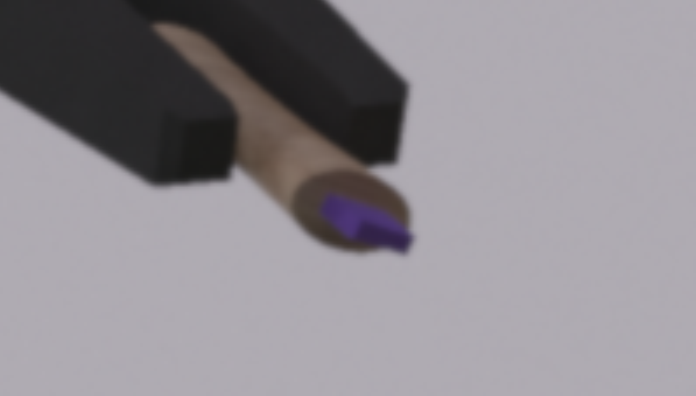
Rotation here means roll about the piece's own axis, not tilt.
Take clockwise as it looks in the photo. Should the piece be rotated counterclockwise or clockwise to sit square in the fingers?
counterclockwise
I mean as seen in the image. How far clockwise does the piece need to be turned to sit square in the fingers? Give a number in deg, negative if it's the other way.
-21
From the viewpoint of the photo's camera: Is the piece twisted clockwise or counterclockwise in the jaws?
clockwise
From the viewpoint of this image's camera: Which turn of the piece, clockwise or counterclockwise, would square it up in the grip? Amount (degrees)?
21 degrees counterclockwise
